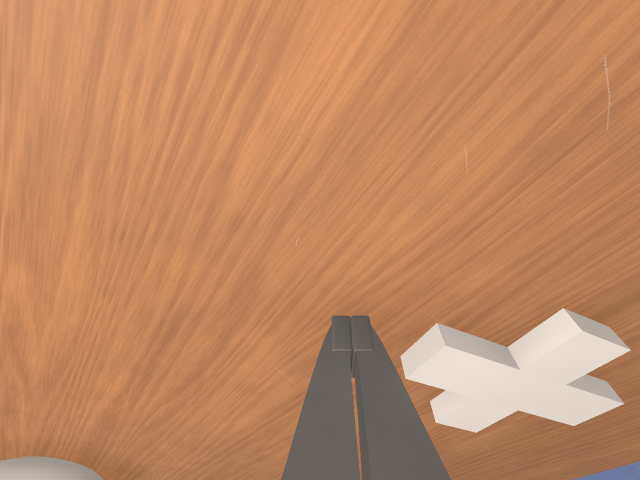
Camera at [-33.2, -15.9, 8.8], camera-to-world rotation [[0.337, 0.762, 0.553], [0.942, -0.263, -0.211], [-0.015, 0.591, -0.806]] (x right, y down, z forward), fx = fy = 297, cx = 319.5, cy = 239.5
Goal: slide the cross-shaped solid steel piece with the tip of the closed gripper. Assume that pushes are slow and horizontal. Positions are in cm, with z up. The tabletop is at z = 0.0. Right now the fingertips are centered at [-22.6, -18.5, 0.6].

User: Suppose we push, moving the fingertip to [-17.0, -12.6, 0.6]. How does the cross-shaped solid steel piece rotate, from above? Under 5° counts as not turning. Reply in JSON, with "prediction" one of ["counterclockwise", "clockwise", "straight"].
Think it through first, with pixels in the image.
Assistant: The push goes from [349, 329] to [494, 373].
In the image, it goes mostly right.
The center of mass is at [513, 380].
The push's line passes through the center of mass.
Pushing right, through the center of mass, slides it with almost no turn.
Answer: {"prediction": "straight"}

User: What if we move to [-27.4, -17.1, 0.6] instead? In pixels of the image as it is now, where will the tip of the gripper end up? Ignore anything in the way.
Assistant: [349, 237]

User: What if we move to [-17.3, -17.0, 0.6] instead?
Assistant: [403, 384]

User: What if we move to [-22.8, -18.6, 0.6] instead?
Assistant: [344, 328]

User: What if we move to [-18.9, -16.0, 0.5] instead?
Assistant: [418, 362]

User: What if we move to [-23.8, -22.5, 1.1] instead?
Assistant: [250, 341]

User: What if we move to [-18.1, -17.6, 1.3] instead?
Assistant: [392, 392]
